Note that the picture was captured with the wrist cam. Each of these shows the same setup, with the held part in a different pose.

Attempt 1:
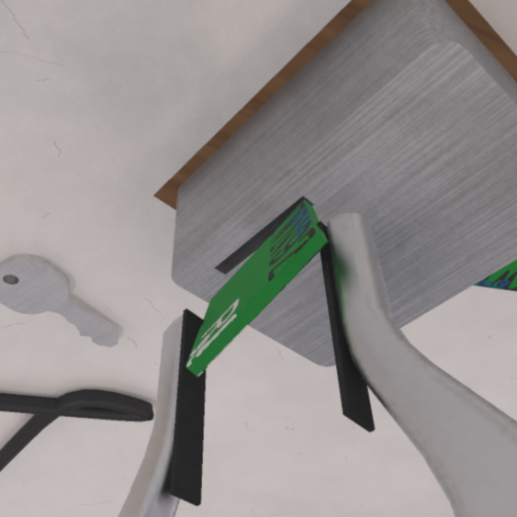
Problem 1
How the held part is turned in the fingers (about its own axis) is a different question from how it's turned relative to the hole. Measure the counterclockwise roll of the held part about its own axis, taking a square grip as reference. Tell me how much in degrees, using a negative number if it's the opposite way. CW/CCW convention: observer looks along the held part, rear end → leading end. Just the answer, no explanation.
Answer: +10

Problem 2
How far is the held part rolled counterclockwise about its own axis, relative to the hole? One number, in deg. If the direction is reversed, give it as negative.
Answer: +1

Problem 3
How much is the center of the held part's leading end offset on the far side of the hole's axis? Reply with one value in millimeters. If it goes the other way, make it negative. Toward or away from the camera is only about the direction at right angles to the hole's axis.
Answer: -7.1

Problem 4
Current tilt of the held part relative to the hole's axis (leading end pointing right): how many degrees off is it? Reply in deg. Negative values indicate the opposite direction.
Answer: +2

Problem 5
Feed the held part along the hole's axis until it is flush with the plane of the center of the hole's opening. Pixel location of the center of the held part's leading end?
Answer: (258,211)

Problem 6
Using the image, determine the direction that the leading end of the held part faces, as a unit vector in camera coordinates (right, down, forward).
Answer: [0.07, -0.23, 0.97]

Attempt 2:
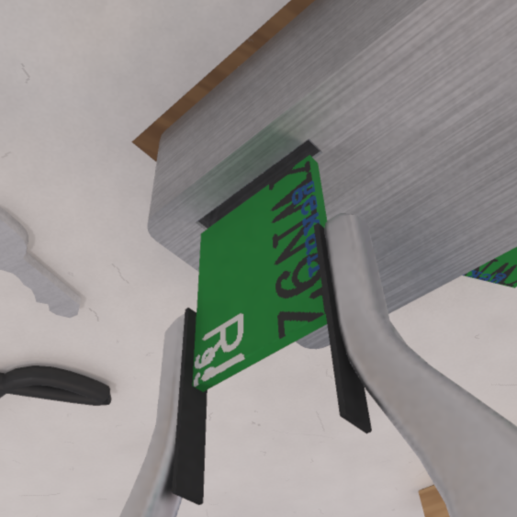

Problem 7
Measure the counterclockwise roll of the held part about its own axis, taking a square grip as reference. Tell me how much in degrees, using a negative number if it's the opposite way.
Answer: 0

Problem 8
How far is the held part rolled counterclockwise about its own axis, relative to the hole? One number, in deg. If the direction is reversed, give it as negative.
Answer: 0

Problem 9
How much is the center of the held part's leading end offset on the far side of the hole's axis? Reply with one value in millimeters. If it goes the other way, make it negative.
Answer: 0.0

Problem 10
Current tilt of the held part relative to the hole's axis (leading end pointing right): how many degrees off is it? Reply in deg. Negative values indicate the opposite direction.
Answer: 0

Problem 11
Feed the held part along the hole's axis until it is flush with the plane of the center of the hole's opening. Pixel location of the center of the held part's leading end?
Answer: (256,189)

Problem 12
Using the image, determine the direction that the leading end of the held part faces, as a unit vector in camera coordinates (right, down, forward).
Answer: [0.00, -0.71, 0.71]

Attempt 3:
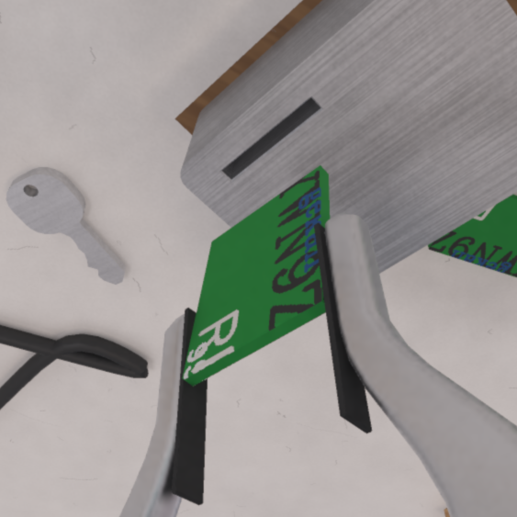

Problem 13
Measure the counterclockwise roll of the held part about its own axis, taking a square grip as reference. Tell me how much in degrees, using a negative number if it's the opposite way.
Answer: 0

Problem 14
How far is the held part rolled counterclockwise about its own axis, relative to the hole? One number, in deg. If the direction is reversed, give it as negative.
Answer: -2

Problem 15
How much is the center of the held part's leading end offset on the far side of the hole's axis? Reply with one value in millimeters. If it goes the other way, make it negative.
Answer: -2.6

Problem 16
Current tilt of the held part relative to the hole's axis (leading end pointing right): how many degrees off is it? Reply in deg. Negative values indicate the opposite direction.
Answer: 0

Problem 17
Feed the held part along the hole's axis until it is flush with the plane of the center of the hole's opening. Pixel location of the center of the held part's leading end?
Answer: (275,130)

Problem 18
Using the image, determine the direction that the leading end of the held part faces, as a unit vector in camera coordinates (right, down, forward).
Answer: [0.10, -0.63, 0.77]

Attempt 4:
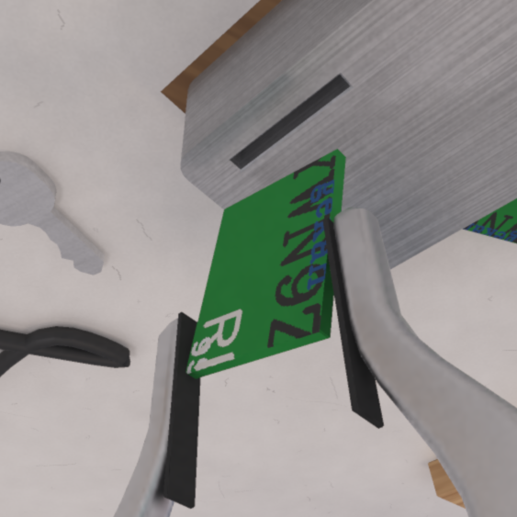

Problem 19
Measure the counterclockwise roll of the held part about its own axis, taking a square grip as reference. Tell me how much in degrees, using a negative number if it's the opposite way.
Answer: 0

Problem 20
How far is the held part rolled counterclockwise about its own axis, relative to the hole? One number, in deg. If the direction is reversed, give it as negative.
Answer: 0

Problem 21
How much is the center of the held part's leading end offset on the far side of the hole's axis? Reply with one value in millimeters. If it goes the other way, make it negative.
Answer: +1.8

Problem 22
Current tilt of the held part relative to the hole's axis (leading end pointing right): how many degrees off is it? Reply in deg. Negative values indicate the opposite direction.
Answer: +11

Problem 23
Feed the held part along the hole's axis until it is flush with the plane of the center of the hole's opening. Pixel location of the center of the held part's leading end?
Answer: (276,136)

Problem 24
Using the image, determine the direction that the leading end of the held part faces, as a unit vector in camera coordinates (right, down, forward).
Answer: [0.17, -0.79, 0.59]

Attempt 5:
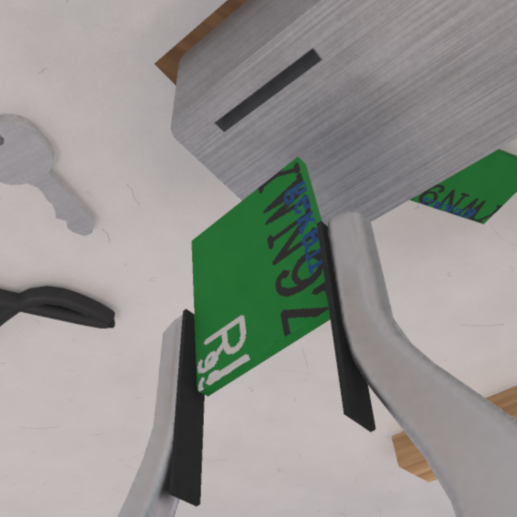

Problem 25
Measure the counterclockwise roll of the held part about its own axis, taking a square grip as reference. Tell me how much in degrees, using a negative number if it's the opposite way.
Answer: 0

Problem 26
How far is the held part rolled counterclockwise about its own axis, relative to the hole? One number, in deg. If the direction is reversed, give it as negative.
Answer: +3

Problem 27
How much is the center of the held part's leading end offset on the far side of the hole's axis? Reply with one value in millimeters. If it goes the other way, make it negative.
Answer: +2.2

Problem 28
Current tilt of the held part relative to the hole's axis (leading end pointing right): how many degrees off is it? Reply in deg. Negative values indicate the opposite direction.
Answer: -4

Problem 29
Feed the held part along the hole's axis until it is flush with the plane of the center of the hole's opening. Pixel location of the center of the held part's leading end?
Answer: (243,104)

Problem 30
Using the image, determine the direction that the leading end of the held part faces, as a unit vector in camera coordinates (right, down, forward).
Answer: [-0.07, -0.68, 0.73]

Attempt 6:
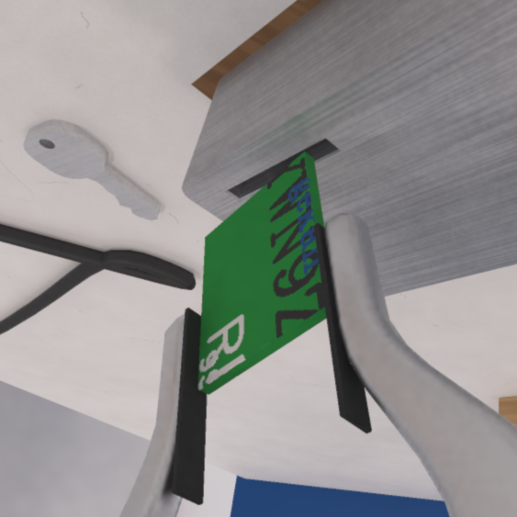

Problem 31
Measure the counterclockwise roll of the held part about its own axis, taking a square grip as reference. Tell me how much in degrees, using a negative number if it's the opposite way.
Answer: +5

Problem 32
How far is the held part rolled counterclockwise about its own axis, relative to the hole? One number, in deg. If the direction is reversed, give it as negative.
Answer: 0

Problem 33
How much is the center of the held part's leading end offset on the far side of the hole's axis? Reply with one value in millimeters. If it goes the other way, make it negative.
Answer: -0.1

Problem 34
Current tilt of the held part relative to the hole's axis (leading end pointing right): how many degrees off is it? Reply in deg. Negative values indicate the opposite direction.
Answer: -11

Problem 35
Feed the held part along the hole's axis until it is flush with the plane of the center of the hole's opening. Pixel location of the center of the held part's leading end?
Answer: (264,168)

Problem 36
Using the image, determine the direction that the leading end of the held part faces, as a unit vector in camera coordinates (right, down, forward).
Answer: [0.00, -0.71, 0.71]

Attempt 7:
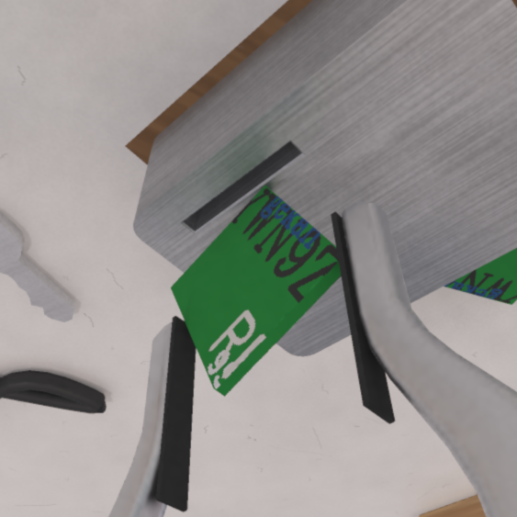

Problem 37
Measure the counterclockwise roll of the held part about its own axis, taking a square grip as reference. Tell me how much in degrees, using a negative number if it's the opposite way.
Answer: 0

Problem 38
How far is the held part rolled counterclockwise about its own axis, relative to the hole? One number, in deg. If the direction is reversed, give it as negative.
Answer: 0

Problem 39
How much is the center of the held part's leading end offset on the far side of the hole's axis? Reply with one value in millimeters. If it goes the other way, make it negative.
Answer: +6.9

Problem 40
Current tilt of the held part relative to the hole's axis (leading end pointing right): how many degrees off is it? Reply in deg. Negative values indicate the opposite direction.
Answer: -16

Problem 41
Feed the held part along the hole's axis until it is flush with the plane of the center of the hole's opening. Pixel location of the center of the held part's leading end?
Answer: (222,221)

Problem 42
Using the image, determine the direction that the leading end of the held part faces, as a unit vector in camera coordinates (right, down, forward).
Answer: [-0.26, -0.39, 0.88]

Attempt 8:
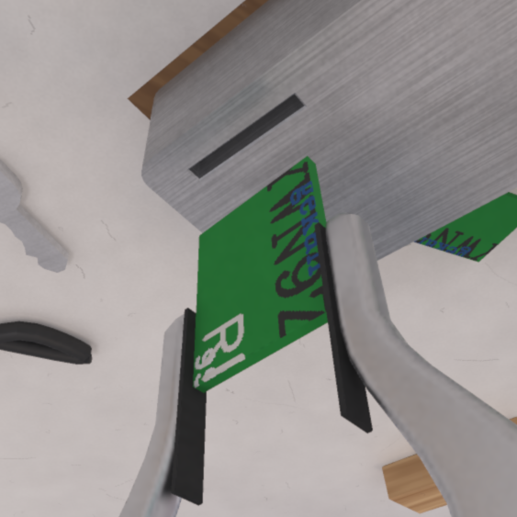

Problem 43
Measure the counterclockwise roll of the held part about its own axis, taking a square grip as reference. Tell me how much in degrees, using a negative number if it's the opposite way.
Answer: 0

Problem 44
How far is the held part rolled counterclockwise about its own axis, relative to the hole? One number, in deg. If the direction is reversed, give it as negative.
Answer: +3

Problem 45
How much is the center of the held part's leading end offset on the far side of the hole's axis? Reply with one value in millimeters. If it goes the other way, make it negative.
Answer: +1.2

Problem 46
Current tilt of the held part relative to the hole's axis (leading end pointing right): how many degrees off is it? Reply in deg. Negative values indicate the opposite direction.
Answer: -1

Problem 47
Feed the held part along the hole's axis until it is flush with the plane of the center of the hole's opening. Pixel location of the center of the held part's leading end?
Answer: (252,145)

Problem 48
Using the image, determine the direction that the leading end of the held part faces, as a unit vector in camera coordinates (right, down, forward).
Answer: [-0.01, -0.70, 0.72]
